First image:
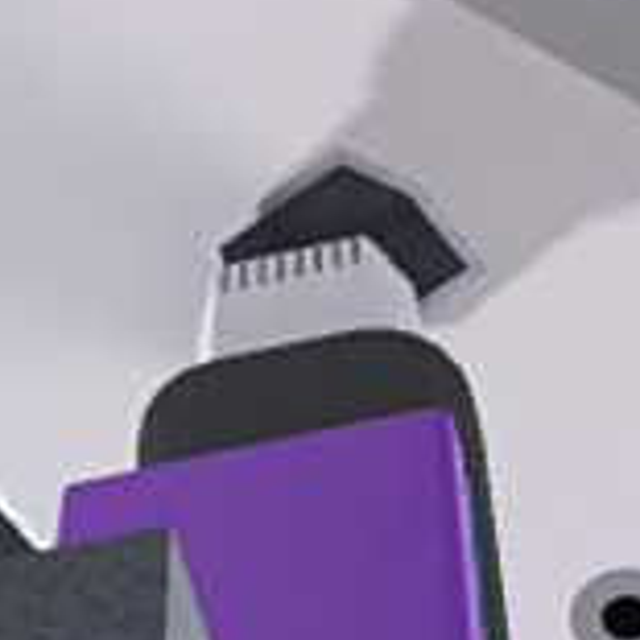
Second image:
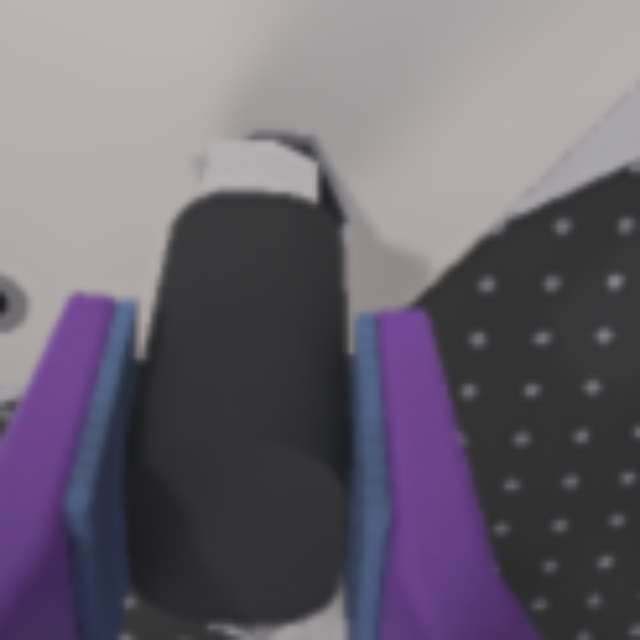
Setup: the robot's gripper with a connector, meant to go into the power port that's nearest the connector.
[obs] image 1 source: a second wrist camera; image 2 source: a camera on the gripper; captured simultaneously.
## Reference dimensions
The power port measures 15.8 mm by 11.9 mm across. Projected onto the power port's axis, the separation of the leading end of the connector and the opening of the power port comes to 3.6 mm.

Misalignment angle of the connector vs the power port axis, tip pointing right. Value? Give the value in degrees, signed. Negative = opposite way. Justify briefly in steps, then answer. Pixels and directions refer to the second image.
Tip at (262, 201)
50 mm back along its center line: (236, 515)
If it were straight, that would be at (287, 483)
The difference has a component of 55.0 px left
At about 13.84 px/mm, that's 55.0 / 13.84 = 4.0 mm
Its back end leans asin(4.0 / 50) = 5° that way, so its tip points right
=> +5

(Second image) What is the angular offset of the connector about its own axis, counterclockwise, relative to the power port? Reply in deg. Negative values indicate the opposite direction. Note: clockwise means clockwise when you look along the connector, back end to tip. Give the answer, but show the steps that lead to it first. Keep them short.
Across its tip, its midline runs from (209, 198) to (315, 203)
Matched to the power port, that would run from (214, 216) to (311, 184)
So it's rolled about 25° clockwise
=> -25

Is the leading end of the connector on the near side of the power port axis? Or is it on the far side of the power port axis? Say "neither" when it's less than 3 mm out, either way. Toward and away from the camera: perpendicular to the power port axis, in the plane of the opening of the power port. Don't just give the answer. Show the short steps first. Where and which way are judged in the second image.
The second image: tip at (262, 201), power port at (280, 201)
The first image: tip at (308, 319), power port at (330, 266)
Let g be the gap along the axis, d the offset away from the second image's camera, and s the offset to the right in the second image
s ≈ -1.9 mm
In the second image it looks -0.3 mm out along the axis: 0.44 g + 0.9 d + 0.01 s = -0.3
In the first image it looks 4.0 mm out along the axis: 0.44 g - 0.41 d - 0.8 s = 4.0
Solving: g = 3.7 mm, d = -2.1 mm
=> neither

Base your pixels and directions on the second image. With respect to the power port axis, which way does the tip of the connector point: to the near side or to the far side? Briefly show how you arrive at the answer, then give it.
If it were straight, the connector would be seen about 26° from end-on
It's seen about 30° from end-on
Its back end leans 30 - 26 = 4° to the far side, so its tip points to the near side
=> near side
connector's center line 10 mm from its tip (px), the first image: (311, 393)
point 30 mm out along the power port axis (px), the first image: (300, 475)
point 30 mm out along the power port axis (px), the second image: (296, 341)
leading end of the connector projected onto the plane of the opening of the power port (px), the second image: (261, 187)
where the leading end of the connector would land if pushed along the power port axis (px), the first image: (312, 297)
